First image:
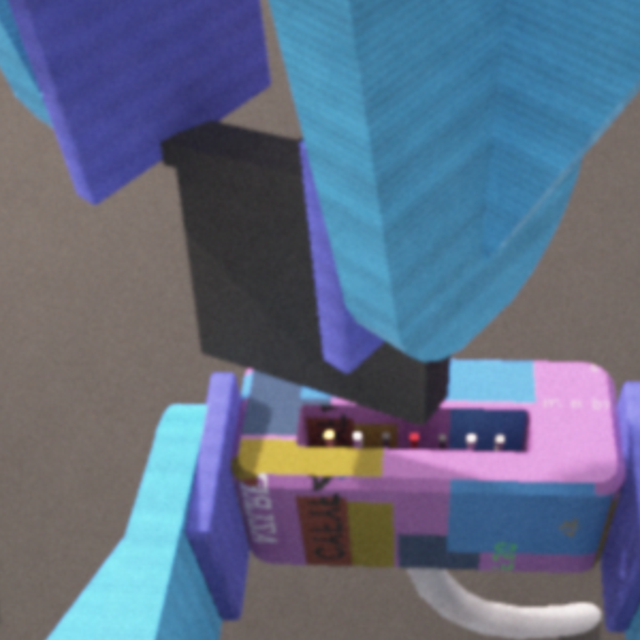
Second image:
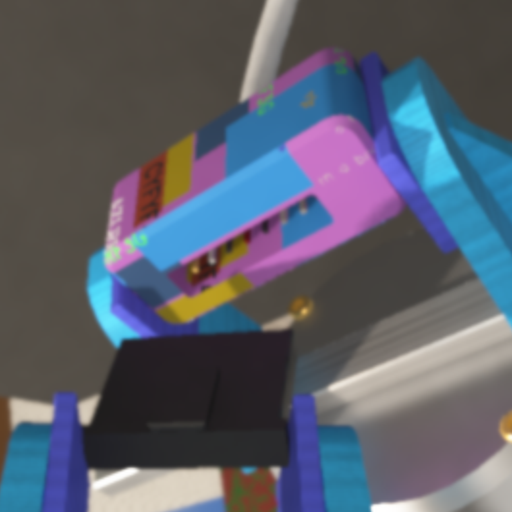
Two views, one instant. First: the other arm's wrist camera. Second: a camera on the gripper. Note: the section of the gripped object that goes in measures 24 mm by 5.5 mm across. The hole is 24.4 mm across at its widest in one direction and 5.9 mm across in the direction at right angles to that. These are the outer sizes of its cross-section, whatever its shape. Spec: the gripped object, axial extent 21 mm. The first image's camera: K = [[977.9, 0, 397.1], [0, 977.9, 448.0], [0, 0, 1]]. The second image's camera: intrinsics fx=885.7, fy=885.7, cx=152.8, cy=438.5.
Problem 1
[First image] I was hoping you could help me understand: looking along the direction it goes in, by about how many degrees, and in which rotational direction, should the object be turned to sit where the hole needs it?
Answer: 26° counterclockwise

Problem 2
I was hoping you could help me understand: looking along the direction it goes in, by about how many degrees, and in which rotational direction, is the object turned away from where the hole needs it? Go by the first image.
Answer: 26° clockwise

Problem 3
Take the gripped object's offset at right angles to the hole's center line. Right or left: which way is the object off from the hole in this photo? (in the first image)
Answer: It's off to the left.

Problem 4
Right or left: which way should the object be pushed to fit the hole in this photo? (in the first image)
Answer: It should be pushed to the right.

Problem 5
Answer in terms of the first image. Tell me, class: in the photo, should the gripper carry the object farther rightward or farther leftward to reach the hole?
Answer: It should carry it farther rightward.

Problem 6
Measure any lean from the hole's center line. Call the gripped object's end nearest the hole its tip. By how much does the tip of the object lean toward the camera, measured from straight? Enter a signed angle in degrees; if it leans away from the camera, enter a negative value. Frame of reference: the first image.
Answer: 13°

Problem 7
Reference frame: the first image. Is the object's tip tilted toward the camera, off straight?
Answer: Yes.

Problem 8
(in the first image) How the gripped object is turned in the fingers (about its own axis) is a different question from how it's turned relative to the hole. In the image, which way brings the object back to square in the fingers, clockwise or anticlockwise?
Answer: clockwise

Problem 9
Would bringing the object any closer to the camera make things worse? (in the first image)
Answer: Yes

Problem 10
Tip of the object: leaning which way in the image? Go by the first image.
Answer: Left
